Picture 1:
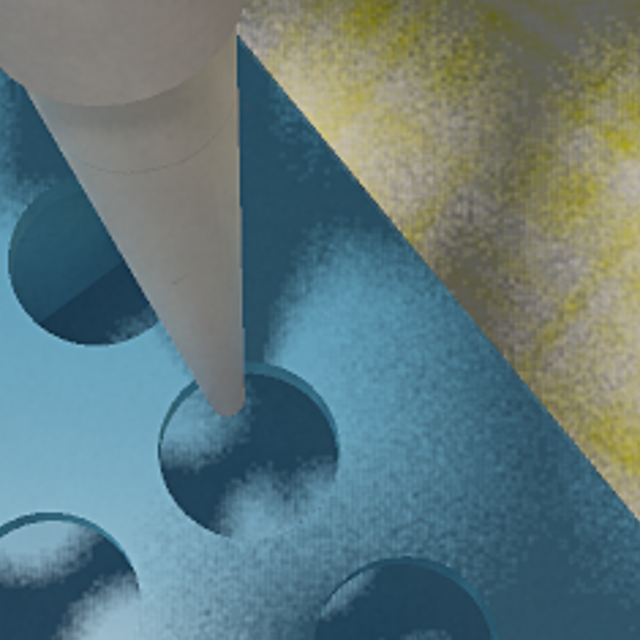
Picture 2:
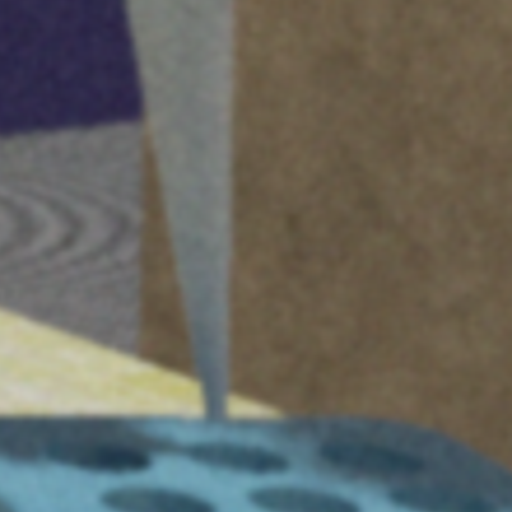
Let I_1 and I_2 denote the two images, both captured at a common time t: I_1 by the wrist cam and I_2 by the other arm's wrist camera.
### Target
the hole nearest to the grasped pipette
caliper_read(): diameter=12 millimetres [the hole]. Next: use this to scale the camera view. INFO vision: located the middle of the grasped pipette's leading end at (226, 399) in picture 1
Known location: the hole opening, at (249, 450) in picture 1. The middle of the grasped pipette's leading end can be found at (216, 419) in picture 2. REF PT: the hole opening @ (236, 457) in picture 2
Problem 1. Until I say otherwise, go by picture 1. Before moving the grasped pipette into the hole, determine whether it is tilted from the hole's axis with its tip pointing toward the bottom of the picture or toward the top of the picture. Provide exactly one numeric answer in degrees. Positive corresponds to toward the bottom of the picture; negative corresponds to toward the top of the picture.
+11
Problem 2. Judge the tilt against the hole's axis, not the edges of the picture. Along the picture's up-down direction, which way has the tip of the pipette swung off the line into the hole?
Downward
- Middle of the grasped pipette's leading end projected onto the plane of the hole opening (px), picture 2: (211, 456)
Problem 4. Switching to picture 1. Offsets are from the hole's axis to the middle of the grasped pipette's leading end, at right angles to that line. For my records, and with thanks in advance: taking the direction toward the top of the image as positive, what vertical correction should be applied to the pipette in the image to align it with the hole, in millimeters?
-2.5 mm
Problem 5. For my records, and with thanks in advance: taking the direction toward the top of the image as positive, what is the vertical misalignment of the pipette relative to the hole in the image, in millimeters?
+2.5 mm
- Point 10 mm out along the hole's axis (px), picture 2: (248, 369)
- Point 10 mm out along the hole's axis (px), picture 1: (249, 419)
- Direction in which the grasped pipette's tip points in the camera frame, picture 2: [0.10, 0.95, 0.29]
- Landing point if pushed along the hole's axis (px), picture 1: (227, 413)
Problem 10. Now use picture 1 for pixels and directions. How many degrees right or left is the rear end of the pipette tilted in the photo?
6° left.
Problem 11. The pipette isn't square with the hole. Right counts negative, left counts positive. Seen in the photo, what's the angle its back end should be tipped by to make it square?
-6°
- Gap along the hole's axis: 4.2 mm
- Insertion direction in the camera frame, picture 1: [0.02, 0.20, 0.98]
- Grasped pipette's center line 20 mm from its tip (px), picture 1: (188, 264)
